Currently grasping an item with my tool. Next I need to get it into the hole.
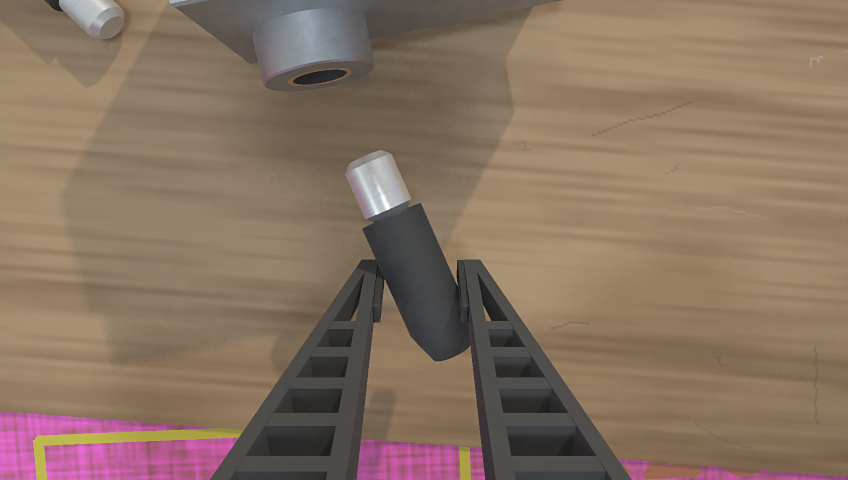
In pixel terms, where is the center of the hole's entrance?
[319, 77]

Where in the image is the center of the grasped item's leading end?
[365, 157]

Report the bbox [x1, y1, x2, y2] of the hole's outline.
[292, 69, 346, 84]

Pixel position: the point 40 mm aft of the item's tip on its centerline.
[438, 321]

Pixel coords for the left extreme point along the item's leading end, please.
[348, 164]

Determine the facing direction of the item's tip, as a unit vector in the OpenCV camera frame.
[-0.40, -0.91, -0.09]

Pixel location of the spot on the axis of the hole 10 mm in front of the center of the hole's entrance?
[329, 123]

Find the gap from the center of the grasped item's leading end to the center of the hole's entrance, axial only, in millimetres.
19 mm

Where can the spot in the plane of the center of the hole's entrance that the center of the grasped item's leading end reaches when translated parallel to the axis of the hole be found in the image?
[347, 71]

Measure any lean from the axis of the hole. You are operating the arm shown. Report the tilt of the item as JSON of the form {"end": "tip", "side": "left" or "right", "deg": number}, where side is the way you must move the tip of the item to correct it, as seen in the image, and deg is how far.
{"end": "tip", "side": "right", "deg": 13}

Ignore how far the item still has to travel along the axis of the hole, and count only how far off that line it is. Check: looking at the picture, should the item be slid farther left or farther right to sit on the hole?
Farther left
